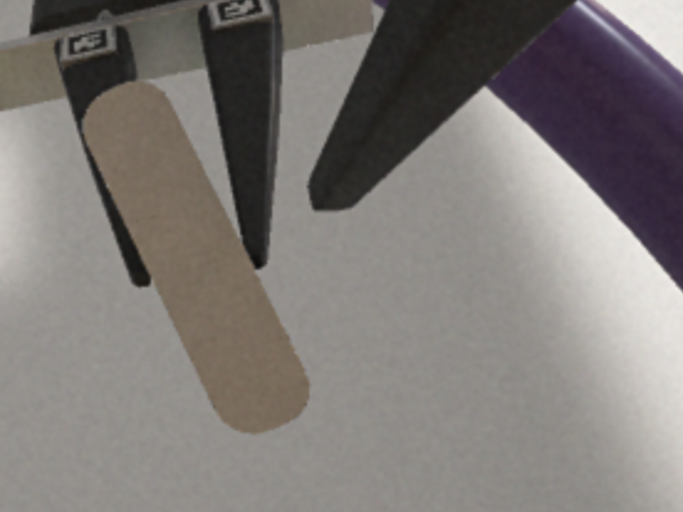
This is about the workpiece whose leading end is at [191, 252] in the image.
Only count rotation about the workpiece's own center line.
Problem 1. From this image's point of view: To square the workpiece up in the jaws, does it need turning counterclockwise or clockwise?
clockwise
